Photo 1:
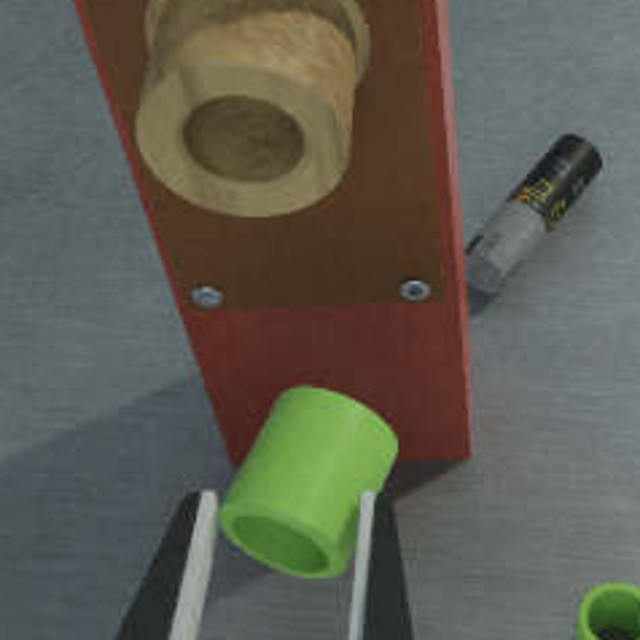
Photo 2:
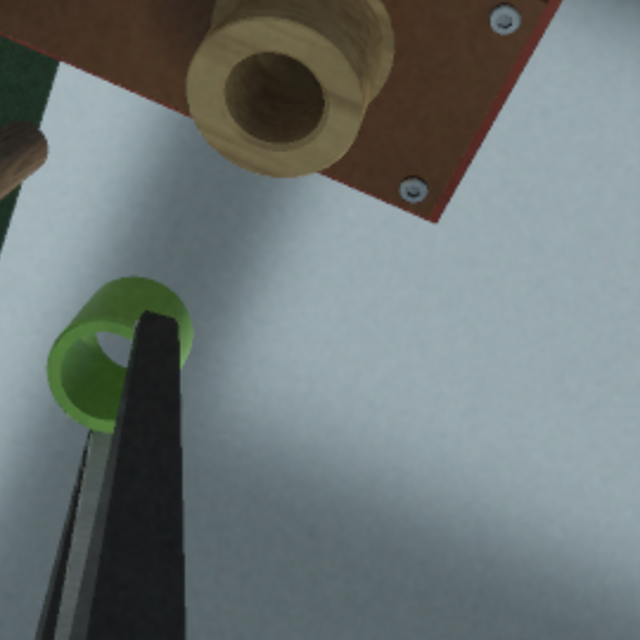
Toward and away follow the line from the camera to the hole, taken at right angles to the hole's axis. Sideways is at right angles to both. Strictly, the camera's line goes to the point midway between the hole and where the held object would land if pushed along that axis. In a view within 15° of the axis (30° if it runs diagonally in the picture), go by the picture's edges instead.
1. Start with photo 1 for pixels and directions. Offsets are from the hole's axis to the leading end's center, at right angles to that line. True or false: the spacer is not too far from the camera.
False

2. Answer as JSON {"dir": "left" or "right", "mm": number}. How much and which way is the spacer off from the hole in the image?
{"dir": "right", "mm": 16.2}

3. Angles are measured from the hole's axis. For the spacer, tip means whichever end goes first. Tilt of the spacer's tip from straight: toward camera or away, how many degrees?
Toward, 5.9°

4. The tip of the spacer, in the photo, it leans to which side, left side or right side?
right

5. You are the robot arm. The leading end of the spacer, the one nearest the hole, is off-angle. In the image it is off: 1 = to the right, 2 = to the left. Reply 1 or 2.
1

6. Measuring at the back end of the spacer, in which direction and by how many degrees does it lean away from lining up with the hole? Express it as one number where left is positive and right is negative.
+19.3°
